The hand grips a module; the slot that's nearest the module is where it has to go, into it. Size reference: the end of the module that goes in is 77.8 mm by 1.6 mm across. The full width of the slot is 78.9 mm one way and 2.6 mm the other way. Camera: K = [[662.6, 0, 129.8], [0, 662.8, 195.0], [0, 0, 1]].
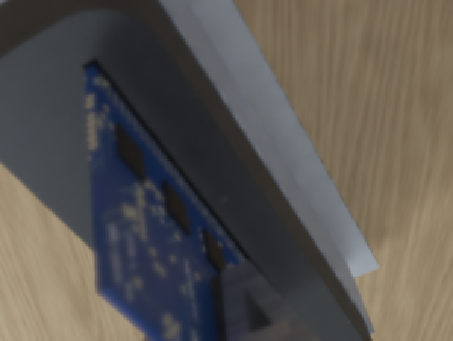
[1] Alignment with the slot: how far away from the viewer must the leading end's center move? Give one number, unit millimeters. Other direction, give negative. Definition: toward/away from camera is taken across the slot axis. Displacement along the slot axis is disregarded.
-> 0.3

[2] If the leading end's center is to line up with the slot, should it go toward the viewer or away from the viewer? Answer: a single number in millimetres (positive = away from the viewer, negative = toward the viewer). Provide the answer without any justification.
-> 0.3

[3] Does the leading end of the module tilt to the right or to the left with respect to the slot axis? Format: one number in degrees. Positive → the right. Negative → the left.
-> 0

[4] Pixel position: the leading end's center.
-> [203, 210]

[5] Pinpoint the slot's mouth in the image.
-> [203, 207]

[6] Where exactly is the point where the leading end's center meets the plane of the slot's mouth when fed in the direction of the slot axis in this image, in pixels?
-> [202, 206]

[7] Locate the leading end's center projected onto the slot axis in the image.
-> [204, 211]

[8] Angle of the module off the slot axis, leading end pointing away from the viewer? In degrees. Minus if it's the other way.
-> 0

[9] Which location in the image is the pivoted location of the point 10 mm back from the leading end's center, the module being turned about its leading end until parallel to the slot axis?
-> [212, 251]

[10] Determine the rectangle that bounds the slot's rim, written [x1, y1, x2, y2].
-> [84, 60, 285, 305]

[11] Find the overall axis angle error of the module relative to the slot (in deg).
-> 0°
